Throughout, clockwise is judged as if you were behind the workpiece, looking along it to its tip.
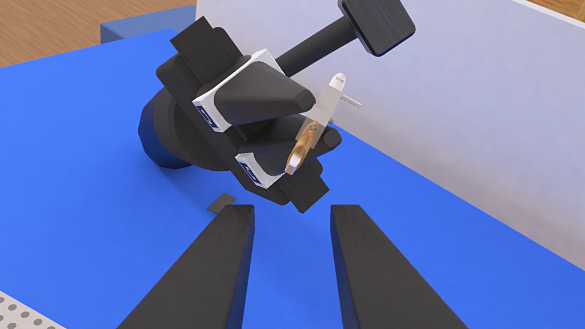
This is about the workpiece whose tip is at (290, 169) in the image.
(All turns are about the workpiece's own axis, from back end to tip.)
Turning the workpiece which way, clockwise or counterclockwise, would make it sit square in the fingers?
counterclockwise
